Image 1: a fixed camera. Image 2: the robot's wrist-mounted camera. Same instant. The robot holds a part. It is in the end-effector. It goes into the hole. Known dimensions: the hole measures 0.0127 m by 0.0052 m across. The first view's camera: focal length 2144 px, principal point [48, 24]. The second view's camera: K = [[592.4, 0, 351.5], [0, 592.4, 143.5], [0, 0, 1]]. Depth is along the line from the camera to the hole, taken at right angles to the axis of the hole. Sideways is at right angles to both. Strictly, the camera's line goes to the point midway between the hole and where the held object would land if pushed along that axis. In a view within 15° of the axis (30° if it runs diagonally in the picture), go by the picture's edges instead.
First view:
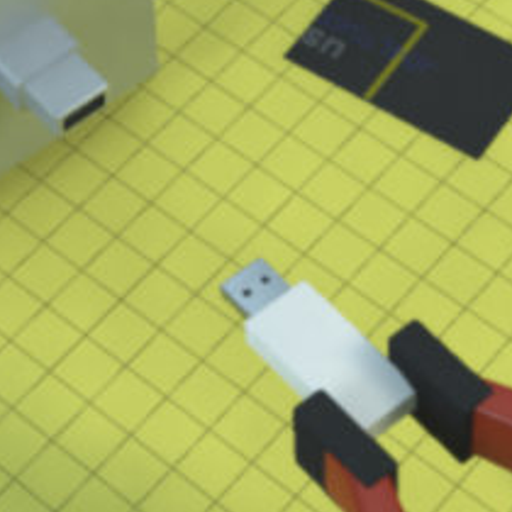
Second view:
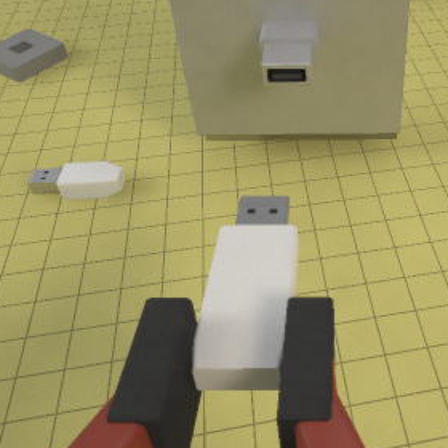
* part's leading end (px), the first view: [240, 276]
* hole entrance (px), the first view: [84, 111]
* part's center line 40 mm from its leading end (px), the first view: [359, 393]
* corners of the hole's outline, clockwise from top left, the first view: [62, 119], [104, 91], [105, 104], [63, 132]
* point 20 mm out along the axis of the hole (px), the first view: [136, 164]
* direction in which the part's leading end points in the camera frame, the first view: [-0.59, -0.56, 0.58]
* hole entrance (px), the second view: [286, 75]
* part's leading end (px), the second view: [265, 202]
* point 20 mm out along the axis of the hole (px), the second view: [282, 111]
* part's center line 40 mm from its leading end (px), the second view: [244, 338]
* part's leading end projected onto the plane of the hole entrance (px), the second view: [282, 73]
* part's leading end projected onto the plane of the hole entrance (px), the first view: [79, 112]
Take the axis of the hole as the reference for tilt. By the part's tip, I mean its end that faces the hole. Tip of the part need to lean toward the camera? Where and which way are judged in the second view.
Yes
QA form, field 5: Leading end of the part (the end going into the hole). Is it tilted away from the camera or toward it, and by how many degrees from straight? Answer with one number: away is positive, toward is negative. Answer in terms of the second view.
4°
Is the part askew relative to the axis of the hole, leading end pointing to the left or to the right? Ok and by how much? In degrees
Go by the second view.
right, 1°
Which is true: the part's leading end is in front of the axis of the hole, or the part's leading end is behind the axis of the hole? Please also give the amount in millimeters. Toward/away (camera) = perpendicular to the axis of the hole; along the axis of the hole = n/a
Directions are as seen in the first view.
in front, 1.4 mm
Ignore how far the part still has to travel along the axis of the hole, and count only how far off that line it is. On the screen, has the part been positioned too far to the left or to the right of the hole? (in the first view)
It has been positioned too far to the left.
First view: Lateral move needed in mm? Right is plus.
1.0 mm
